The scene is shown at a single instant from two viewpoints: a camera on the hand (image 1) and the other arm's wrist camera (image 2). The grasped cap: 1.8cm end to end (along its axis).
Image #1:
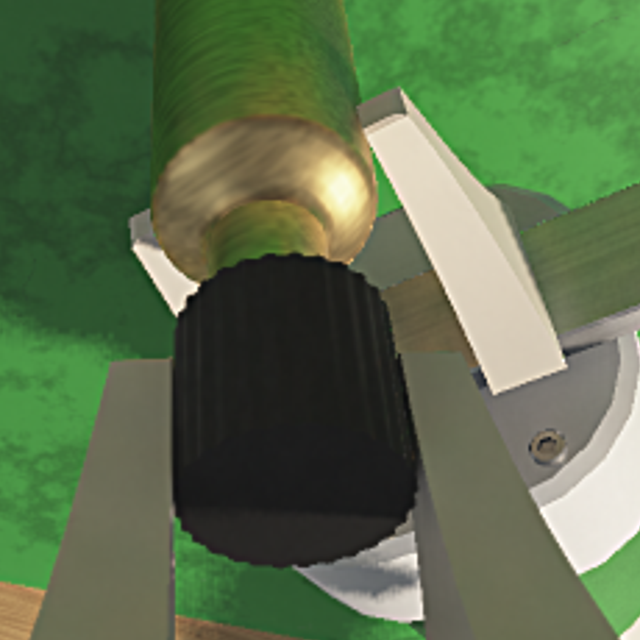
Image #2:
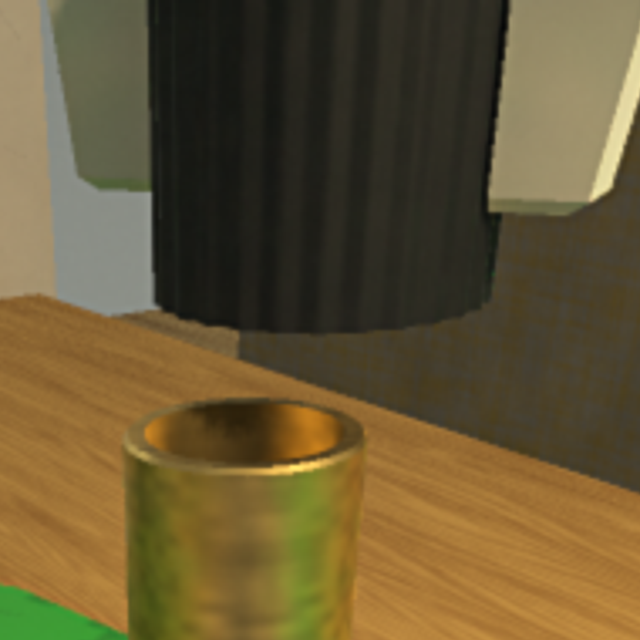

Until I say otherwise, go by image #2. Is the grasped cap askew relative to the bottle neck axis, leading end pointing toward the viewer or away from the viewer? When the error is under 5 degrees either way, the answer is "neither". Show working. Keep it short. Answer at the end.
If it were straight, the grasped cap would be seen about 79° from end-on
It's seen about 79° from end-on
Its back end leans 79 - 79 = 0°
=> neither
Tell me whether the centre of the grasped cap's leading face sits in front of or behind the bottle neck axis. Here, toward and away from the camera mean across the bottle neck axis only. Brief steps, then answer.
Image #2: leading end at (319, 294), bottle neck at (244, 430)
Image #1: leading end at (281, 335), bottle neck at (276, 378)
Let g be the gap along the axis, d the offset away from image #2's camera, and s the offset to the right in image #2
s ≈ 3.8 mm
In image #2 it looks 7.0 mm out along the axis: 0.96 g + 0.27 d - 0.01 s = 7.0
In image #1 it looks -3.7 mm out along the axis: 0.74 g - 0.65 d - 0.2 s = -3.7
Solving: g = 4.6 mm, d = 9.7 mm
=> Behind
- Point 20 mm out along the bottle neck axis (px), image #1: (289, 548)
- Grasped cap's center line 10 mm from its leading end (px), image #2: (331, 76)
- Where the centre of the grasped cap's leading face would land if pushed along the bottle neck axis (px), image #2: (314, 381)
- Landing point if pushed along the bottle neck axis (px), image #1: (278, 299)
